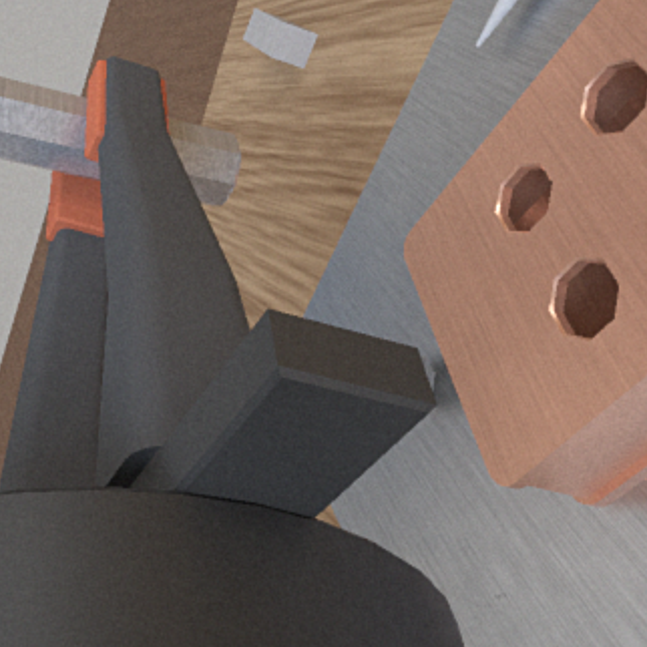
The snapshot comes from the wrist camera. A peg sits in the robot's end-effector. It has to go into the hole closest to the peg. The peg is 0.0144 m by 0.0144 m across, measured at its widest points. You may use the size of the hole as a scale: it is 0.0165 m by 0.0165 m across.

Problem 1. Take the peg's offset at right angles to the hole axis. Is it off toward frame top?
Yes
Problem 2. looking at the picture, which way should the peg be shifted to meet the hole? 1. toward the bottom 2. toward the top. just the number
1
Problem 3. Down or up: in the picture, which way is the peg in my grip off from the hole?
up
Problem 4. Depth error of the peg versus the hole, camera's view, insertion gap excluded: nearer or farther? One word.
farther
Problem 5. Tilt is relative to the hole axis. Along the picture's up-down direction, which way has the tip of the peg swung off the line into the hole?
Upward
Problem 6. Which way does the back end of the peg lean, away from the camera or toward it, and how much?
Toward the camera, 2 degrees.
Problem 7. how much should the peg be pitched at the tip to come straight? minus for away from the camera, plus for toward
+2°
